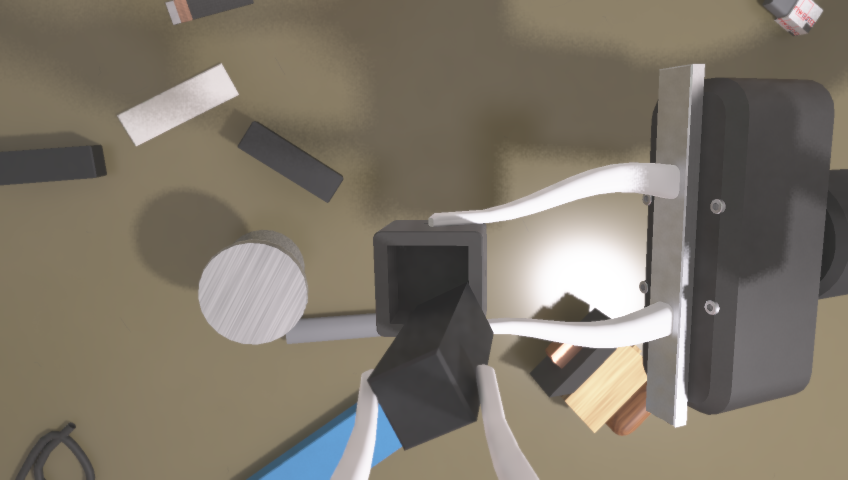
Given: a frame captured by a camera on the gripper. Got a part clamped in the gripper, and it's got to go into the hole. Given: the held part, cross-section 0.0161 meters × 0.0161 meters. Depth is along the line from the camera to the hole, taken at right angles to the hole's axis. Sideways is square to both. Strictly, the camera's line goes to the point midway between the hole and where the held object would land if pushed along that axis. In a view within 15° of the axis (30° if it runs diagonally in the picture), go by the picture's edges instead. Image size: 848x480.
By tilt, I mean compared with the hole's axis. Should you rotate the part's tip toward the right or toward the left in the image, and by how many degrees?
Toward the left, 2°

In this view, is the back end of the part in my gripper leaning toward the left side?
Yes

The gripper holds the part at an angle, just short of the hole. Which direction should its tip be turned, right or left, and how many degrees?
Left, 2 degrees

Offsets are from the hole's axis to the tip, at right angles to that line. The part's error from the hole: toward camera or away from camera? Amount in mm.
Away from camera, 5.4 mm.

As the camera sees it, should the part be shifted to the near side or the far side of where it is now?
the near side

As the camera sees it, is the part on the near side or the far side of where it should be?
the far side

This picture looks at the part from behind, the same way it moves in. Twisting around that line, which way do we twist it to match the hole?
Clockwise.

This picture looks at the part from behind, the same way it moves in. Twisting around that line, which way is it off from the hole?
Counterclockwise.

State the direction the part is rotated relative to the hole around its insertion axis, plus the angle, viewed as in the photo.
counterclockwise, 27°

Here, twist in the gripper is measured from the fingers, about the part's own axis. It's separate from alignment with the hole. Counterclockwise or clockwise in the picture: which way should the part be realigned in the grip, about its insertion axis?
clockwise

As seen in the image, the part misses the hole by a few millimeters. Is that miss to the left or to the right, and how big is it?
To the right, 10.7 mm

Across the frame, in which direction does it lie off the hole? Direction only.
right

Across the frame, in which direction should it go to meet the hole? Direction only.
left
